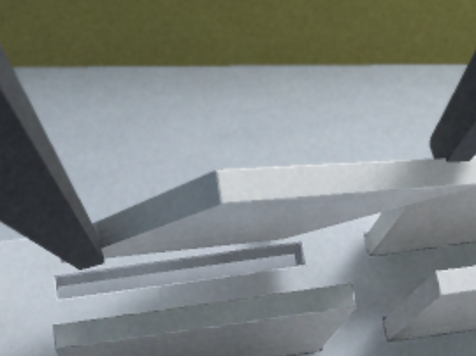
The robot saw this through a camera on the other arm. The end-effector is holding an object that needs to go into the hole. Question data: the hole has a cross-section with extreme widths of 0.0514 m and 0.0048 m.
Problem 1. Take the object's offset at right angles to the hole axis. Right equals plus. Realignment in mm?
1 mm

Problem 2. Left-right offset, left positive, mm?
1 mm

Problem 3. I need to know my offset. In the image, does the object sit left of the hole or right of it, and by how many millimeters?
Left of it, 1 mm

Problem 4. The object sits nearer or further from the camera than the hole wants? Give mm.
Further, 1 mm.

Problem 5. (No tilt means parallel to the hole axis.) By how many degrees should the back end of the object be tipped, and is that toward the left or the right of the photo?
31°, toward the left.

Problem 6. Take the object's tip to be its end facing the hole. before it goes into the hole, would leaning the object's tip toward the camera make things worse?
no

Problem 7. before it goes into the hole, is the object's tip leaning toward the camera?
no

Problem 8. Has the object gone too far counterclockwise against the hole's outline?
Yes

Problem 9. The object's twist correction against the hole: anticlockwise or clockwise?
The twist correction is clockwise.
